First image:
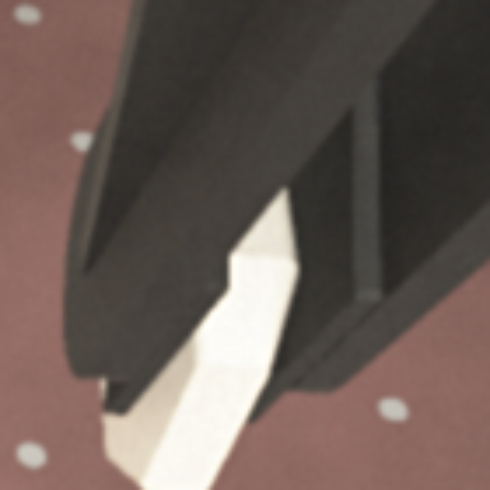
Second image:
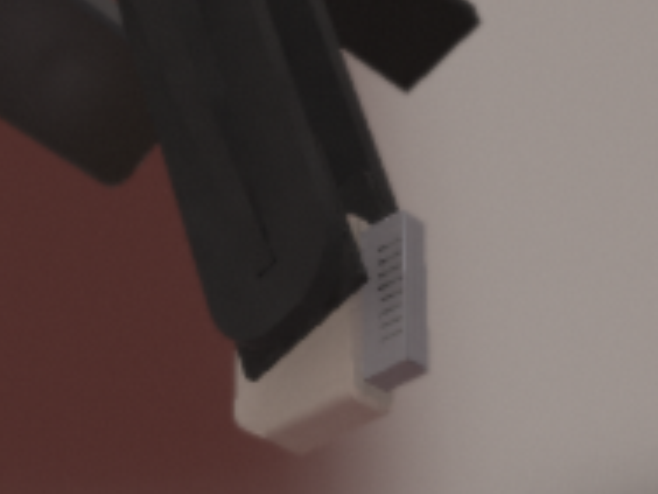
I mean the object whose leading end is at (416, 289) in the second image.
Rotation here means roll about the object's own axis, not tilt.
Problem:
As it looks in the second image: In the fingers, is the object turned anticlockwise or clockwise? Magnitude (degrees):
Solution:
0.0°
